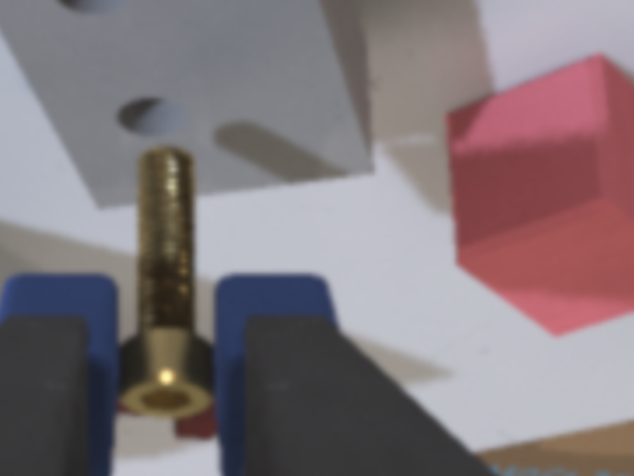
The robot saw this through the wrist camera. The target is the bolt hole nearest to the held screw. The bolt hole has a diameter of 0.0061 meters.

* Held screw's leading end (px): [166, 159]
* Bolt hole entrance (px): [152, 117]
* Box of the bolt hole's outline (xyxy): [117, 97, 187, 136]
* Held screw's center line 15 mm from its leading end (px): [166, 317]
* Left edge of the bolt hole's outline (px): [116, 117]
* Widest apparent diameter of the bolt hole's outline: 70 px
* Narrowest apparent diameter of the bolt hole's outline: 38 px
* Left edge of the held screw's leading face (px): [137, 159]
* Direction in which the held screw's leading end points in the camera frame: [0.00, -0.89, 0.46]

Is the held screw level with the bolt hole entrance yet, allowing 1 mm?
No
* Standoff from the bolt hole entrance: 6.2 mm
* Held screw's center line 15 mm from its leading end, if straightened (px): [166, 317]
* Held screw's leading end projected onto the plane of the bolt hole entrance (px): [166, 97]

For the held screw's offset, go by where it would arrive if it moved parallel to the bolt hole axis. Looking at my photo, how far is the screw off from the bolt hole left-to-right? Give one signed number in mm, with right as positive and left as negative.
+1.2 mm

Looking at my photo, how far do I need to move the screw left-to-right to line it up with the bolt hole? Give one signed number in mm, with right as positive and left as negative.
-1.2 mm

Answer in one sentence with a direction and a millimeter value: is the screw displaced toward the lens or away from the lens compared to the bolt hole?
It is displaced 3.1 mm toward the lens.

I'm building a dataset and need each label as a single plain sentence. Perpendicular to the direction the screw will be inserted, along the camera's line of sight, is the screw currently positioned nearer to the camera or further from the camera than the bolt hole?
It is positioned nearer to the camera.
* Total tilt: 0°
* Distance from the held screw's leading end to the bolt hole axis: 3.3 mm
